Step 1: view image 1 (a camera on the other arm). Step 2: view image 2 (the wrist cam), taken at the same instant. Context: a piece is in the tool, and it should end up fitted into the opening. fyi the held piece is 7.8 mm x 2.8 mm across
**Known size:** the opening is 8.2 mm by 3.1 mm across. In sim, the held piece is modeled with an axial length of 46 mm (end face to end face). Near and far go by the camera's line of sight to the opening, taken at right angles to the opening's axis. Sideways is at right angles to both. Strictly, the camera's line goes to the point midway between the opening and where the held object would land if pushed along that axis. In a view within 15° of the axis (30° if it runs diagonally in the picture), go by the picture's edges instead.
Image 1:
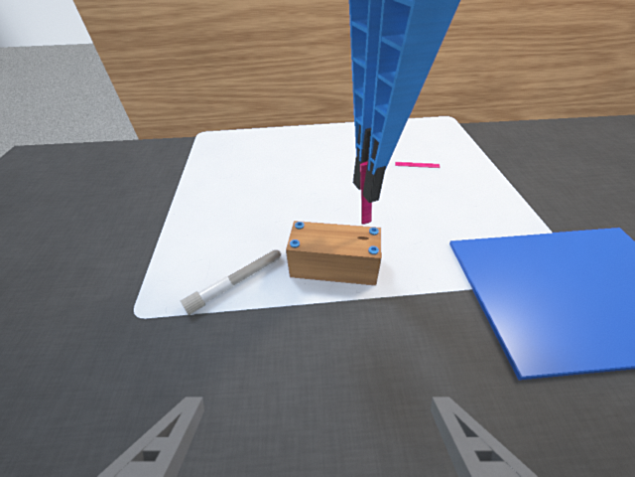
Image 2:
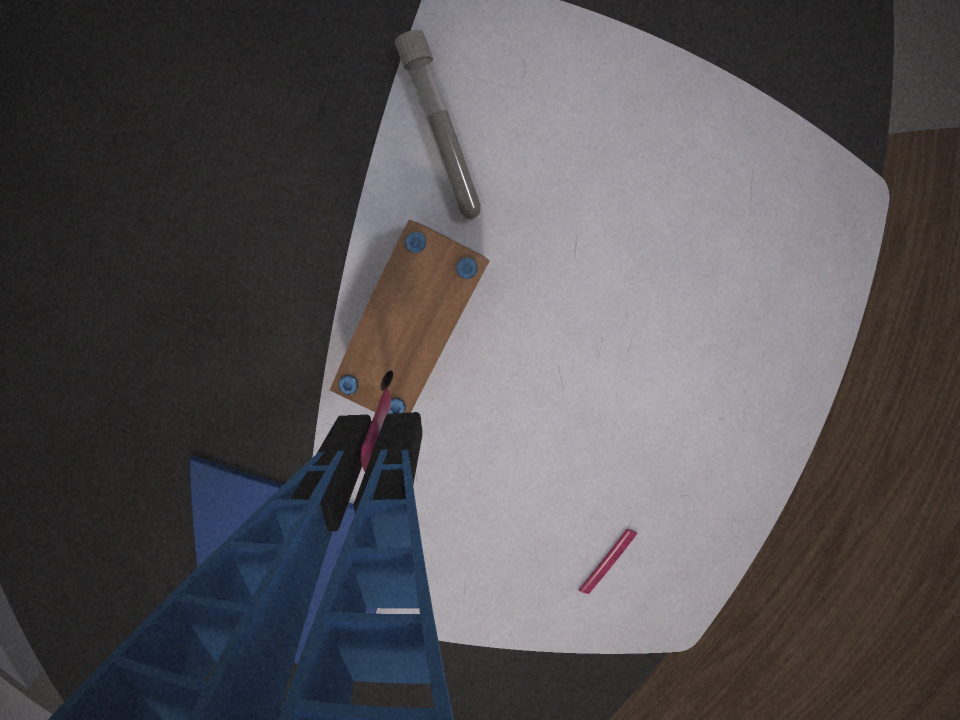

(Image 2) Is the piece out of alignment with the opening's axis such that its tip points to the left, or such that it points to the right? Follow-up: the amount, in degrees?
left, 1°

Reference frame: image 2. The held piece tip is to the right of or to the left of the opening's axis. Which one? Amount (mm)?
right, 2.5 mm

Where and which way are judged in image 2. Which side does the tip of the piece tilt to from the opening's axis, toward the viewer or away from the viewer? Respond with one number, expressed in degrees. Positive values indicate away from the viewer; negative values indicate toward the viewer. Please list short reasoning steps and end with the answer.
If it were straight, the piece would be seen about 23° from end-on
It's seen about 18° from end-on
Its rear end leans 23 - 18 = 5° toward the viewer, so its tip points away from the viewer
Answer: 5

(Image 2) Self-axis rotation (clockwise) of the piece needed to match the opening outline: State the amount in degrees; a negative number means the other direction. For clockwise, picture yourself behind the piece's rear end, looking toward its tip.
27
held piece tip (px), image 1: (366, 222)
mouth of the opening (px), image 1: (363, 238)
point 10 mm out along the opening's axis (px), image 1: (364, 227)
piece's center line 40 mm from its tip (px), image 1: (366, 171)
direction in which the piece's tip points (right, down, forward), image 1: [0.11, 0.70, 0.71]
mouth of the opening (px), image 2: (386, 380)
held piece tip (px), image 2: (386, 400)
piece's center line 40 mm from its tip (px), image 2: (370, 448)
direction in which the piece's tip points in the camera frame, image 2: [-0.10, -0.20, 0.97]
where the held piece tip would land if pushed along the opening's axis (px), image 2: (391, 386)
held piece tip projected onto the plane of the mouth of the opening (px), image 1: (365, 235)
